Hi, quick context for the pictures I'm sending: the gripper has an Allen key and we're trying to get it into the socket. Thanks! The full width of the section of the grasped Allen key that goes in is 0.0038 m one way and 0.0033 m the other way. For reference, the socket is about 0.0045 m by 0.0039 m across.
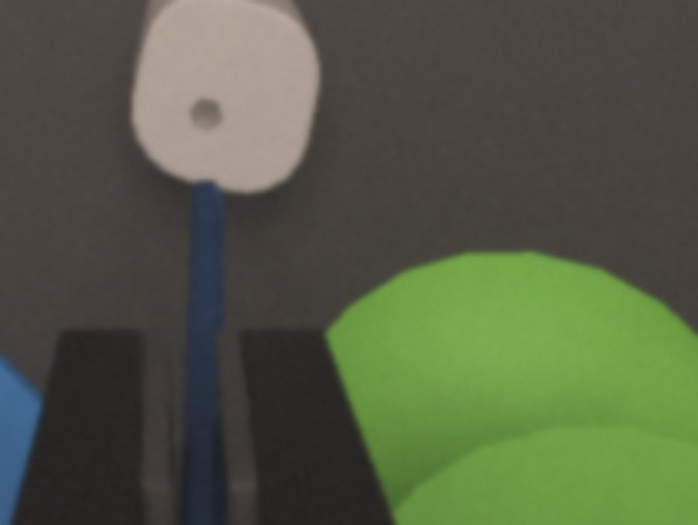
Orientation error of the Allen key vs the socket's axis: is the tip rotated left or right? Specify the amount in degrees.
Right, 4°

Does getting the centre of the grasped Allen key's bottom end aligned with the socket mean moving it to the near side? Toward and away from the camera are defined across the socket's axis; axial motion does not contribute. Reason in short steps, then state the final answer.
Tip at (207, 191), socket at (206, 114)
Gap along the axis ≈ 18.0 mm
Pushed straight in, it lands at (202, 136)
Its miss has a component of 21.1 px to the far side
Scale that way ≈ 8.02 px/mm
Offset = 21.1 / 8.02 = 2.6 mm
Answer: Yes

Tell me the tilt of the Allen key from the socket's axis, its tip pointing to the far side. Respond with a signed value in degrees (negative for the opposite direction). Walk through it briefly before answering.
Tip at (207, 191)
30 mm back along its center line: (204, 390)
If it were straight, that would be at (219, 319)
The difference has a component of 75.0 px to the far side
At about 11.38 px/mm, that's 75.0 / 11.38 = 6.6 mm
Its back end leans asin(6.6 / 30) = 13° that way, so its tip points to the near side
Answer: -13

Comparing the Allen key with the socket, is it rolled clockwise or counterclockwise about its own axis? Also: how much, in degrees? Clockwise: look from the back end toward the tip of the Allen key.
Counterclockwise, 15°
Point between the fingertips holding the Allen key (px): (196, 420)
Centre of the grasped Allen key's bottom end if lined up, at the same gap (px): (211, 167)
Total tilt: 13°
